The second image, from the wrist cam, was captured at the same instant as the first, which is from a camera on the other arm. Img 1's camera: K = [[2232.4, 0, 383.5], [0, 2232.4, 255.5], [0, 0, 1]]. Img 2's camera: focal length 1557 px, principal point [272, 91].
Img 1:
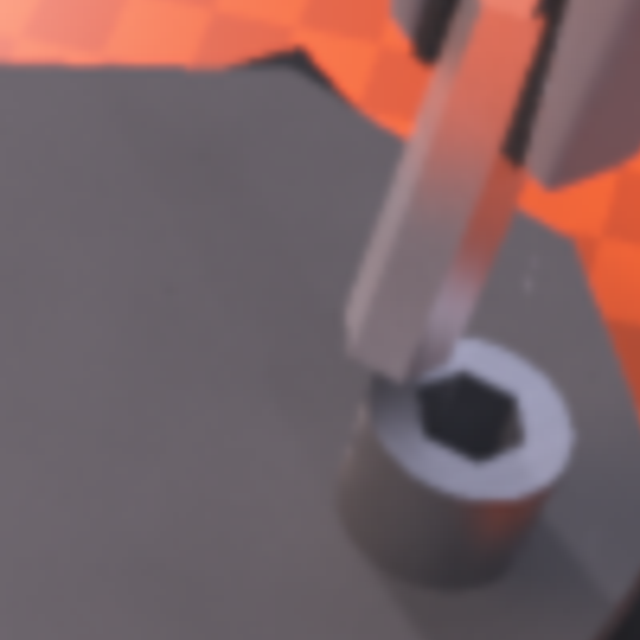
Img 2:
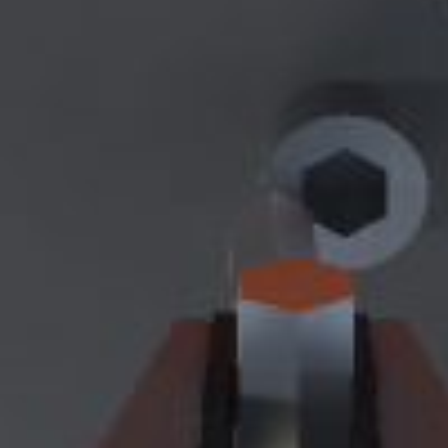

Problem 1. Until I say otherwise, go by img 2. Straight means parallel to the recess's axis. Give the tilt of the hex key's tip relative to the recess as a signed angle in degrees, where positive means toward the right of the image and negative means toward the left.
-3.1°
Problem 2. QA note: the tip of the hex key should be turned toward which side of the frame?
Right
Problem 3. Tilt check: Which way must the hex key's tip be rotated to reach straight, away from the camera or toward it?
The tip must be rotated 1.5° away from the camera.
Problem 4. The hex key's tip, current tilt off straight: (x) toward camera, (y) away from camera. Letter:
x
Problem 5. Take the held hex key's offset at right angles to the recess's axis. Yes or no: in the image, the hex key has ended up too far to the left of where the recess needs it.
Yes
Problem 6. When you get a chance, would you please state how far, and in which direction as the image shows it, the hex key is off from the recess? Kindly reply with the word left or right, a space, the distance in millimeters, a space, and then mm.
left 8 mm
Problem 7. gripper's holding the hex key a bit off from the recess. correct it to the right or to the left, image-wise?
to the right
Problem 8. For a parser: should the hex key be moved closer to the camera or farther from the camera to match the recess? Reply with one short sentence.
It should be moved closer to the camera.
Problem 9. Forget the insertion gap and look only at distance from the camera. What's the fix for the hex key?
Move it toward the camera.
